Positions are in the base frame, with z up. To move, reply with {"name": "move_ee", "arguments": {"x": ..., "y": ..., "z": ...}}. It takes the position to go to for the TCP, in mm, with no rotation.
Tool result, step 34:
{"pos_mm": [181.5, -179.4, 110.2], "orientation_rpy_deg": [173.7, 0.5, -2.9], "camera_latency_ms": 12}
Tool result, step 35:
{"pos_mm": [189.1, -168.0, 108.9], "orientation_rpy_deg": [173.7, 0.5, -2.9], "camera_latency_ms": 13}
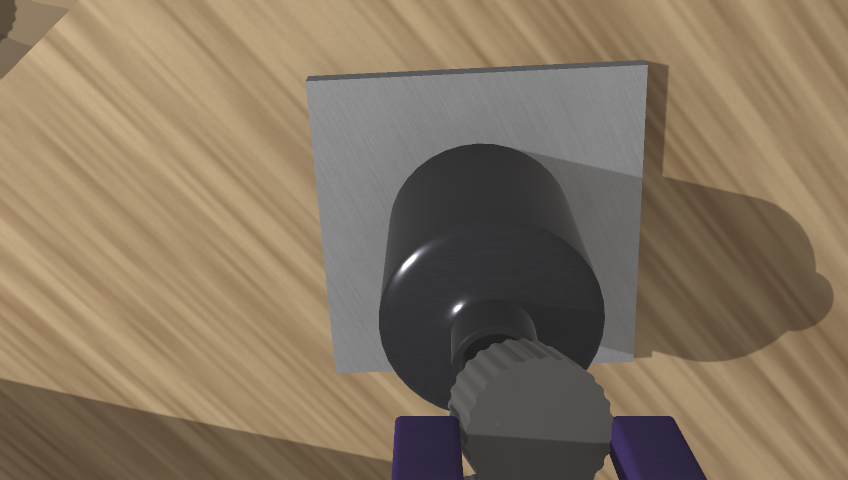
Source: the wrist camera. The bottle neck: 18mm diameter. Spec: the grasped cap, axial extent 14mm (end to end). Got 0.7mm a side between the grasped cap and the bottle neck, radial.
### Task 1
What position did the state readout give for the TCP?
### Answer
[189.1, -168.0, 108.9]

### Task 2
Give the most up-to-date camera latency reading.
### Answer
13 ms

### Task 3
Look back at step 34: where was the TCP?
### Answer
[181.5, -179.4, 110.2]

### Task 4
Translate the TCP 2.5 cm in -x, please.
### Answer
{"name": "move_ee", "arguments": {"x": 164.1, "y": -168.0, "z": 108.9}}
